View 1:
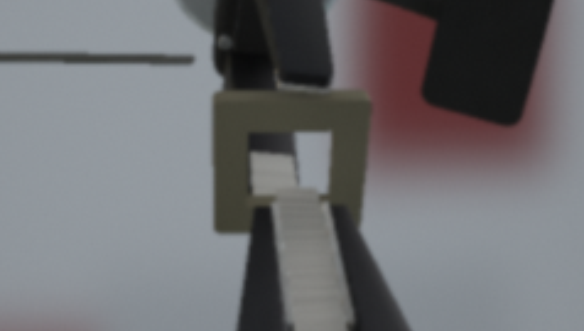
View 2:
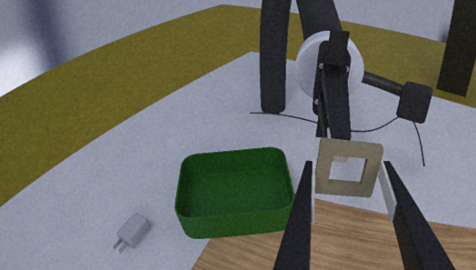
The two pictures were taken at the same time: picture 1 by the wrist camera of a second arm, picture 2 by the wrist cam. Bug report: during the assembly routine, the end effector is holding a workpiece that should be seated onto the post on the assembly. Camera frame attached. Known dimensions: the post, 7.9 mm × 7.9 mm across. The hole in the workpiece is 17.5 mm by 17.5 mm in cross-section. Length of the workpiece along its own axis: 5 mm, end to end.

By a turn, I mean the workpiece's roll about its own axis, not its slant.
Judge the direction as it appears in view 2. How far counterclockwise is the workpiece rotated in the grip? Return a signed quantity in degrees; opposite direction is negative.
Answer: -6

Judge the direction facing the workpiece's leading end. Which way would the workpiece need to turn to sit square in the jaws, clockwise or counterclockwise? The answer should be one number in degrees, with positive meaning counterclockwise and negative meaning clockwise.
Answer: -6

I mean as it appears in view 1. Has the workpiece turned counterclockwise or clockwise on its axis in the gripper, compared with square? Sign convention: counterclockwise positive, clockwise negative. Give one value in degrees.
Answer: 6
